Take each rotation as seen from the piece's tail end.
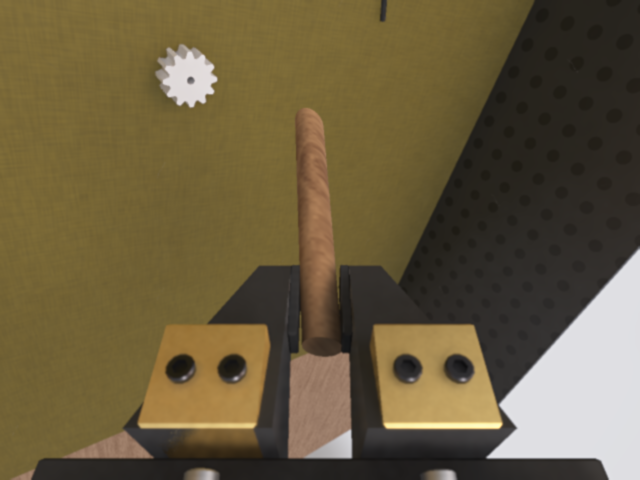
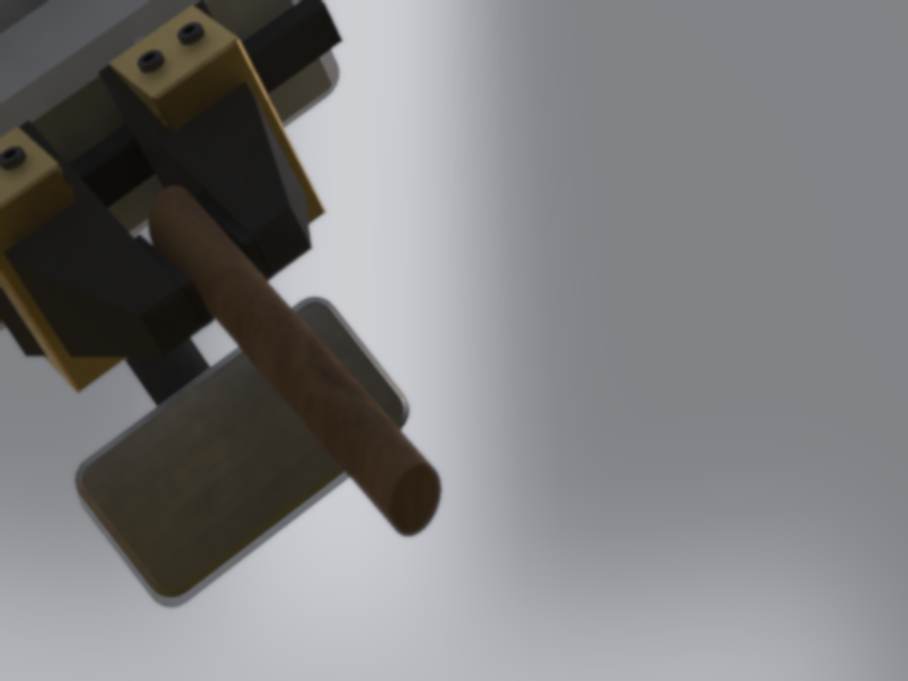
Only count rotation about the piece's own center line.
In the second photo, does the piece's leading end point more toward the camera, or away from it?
toward
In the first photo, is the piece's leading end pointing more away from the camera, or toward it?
away
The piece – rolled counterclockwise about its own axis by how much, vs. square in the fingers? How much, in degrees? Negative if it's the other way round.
17
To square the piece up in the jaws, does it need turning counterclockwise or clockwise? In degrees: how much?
clockwise, 17 degrees
